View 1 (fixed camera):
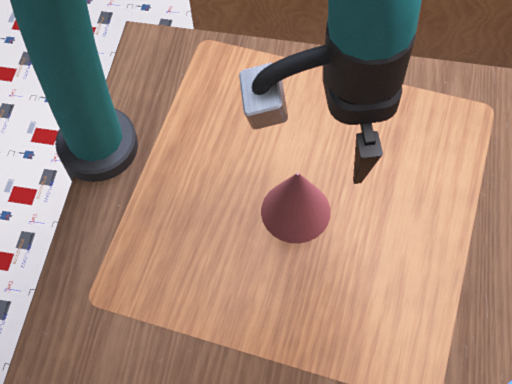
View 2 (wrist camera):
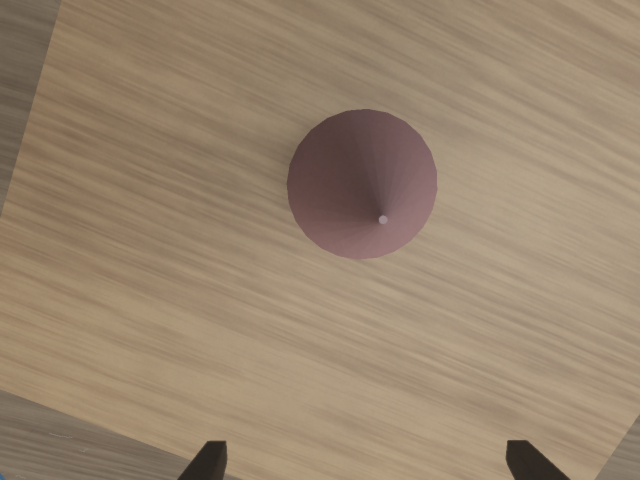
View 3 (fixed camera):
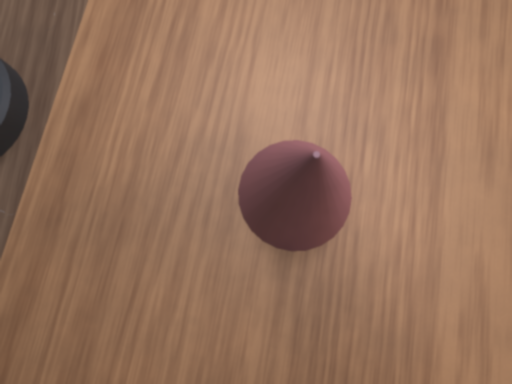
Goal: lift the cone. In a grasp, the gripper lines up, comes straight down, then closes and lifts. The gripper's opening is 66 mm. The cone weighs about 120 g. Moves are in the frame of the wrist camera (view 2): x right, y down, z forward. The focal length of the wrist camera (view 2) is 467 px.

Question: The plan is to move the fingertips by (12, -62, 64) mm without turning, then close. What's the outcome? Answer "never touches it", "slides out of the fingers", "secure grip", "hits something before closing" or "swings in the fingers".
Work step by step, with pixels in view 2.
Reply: Open fingertips: (292, 208) and (469, 207)
Their height above the table: 61 mm
Way in: clear.
The fingers overlap it by 23 mm from their tips.
Width at the pads: 22 mm
Once gripped, the pads press on it about 25° from head-on.
Weight: about 120 g
Center of mass: (365, 193), 0 mm horizontally from the middle of where it's gripped
The pads can hold that.
Answer: secure grip
